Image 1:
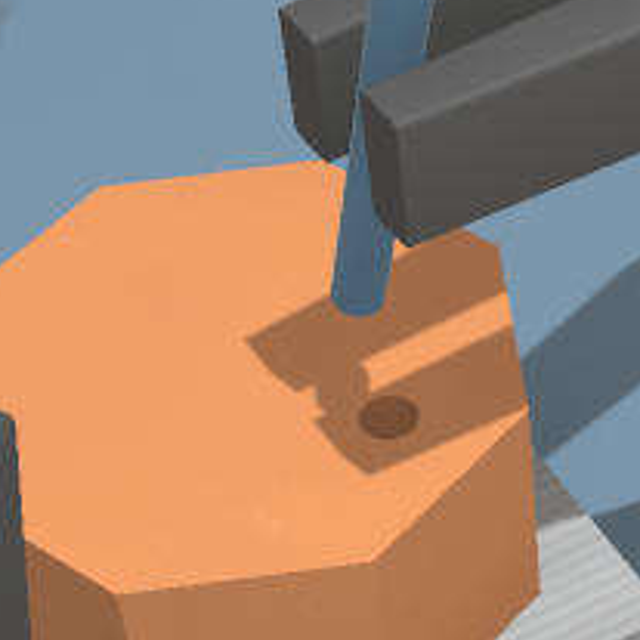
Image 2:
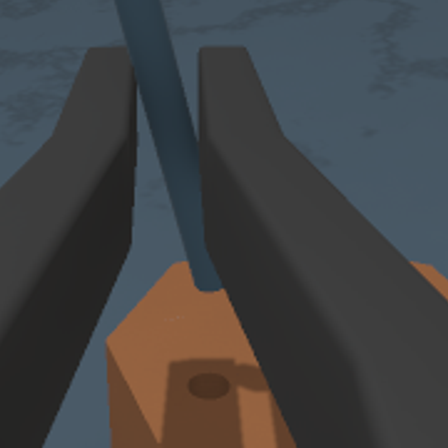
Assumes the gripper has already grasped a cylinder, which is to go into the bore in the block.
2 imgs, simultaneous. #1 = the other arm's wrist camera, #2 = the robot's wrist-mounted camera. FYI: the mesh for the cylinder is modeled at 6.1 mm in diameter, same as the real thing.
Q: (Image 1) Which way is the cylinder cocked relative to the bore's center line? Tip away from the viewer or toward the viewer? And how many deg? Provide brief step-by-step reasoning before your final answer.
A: Tip at (358, 294)
30 mm back along its center line: (384, 112)
If it were straight, that would be at (330, 78)
The difference has a component of 33.4 px toward the viewer
At about 6.34 px/mm, that's 33.4 / 6.34 = 5.3 mm
Its back end leans asin(5.3 / 30) = 10° that way, so its tip points away from the viewer
Final answer: Away, 10 degrees

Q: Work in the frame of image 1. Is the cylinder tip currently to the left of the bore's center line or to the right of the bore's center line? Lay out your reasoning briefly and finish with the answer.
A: Tip at (358, 294), bore at (388, 417)
Gap along the axis ≈ 20.1 mm
Pushed straight in, it lands at (374, 421)
Its miss has a component of 15.1 px to the left
Scale that way ≈ 8.68 px/mm
Offset = 15.1 / 8.68 = 1.7 mm
Final answer: Left

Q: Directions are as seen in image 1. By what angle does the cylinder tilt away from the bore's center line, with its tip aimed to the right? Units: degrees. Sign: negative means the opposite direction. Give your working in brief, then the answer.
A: Tip at (358, 294)
30 mm back along its center line: (384, 112)
If it were straight, that would be at (330, 78)
The difference has a component of 49.4 px to the right
At about 9.95 px/mm, that's 49.4 / 9.95 = 5.0 mm
Its back end leans asin(5.0 / 30) = 10° that way, so its tip points to the left
Final answer: -10
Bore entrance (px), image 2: (209, 385)
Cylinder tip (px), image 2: (213, 279)
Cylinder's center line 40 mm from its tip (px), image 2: (151, 51)
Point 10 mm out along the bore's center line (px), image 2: (210, 338)
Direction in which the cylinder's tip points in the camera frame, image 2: [0.23, 0.87, 0.44]
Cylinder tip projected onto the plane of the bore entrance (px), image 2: (210, 379)

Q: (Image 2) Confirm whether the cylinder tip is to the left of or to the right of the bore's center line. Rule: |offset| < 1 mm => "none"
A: none
